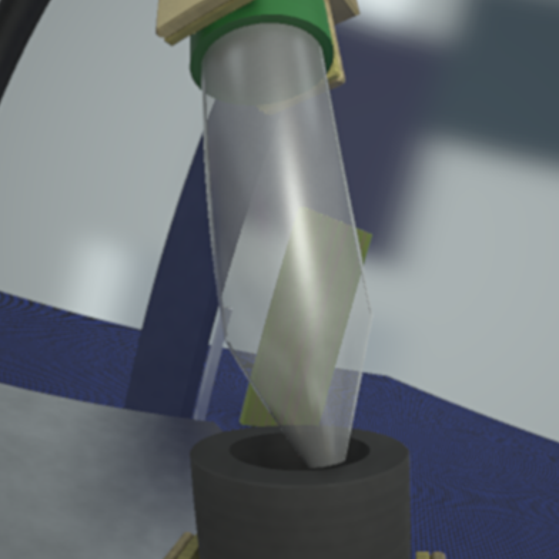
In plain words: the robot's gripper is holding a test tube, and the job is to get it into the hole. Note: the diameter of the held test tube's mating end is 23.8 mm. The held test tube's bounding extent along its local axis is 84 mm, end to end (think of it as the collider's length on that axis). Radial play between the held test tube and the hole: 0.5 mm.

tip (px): (326, 463)
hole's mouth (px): (299, 448)
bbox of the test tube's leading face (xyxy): [307, 458, 345, 467]
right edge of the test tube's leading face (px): (344, 459)
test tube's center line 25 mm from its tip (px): (295, 307)
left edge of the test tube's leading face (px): (307, 466)
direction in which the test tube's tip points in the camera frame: [0.21, 0.94, -0.26]
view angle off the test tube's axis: 81°

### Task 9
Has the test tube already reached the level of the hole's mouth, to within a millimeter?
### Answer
yes
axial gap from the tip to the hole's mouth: 0.9 mm
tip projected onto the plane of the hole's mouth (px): (326, 468)
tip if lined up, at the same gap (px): (299, 444)
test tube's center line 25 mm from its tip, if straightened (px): (324, 302)

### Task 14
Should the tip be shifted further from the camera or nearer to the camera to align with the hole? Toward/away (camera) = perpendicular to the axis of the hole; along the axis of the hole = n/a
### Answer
further

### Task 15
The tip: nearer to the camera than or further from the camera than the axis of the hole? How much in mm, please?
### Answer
11.1 mm nearer

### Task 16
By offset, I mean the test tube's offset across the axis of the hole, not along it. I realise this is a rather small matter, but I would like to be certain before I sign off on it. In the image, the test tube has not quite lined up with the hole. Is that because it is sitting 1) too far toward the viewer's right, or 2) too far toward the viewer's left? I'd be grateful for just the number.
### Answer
1

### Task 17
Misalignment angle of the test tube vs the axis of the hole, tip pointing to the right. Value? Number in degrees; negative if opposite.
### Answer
11

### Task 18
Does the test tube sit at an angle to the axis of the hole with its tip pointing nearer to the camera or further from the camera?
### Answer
nearer

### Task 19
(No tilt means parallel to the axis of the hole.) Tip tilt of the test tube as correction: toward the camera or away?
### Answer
As correction, the tip should be tilted 9° away from the camera.
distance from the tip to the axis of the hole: 11.9 mm
